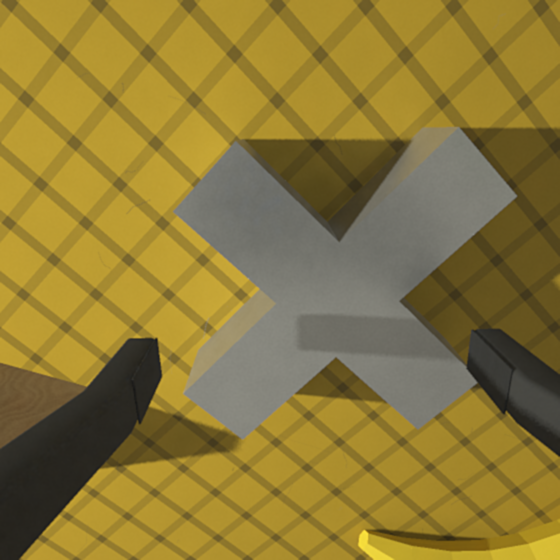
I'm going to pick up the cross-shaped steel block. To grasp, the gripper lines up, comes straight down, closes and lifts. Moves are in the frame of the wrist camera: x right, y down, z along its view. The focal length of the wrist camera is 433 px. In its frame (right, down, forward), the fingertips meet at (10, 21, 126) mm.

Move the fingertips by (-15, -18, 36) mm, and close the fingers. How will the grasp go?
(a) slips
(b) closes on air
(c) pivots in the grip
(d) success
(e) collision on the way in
e

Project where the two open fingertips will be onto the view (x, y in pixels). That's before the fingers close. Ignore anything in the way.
(146, 293) and (385, 287)

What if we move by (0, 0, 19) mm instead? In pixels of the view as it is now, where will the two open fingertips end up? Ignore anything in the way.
(176, 347) and (443, 340)

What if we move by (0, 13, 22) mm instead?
(177, 385) and (440, 378)

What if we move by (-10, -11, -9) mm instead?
(112, 323) and (444, 315)

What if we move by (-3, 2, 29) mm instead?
(175, 348) and (425, 341)

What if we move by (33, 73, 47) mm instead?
(276, 518) and (500, 512)

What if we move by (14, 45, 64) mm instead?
(233, 434) and (437, 429)
